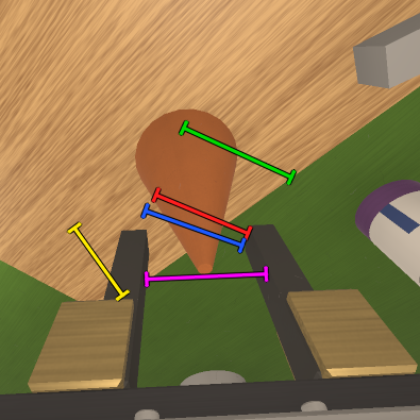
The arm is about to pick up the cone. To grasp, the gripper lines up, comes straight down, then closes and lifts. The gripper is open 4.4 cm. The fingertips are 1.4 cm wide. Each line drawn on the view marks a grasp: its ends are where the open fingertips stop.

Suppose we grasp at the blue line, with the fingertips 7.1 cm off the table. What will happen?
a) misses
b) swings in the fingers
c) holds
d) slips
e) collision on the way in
c
